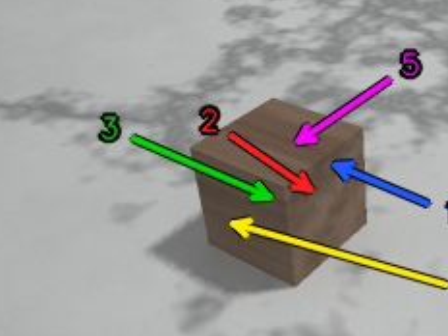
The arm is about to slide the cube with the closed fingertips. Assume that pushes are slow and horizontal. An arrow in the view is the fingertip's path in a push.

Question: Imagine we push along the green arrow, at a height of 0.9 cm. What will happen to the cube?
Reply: It slides along with almost no turn.
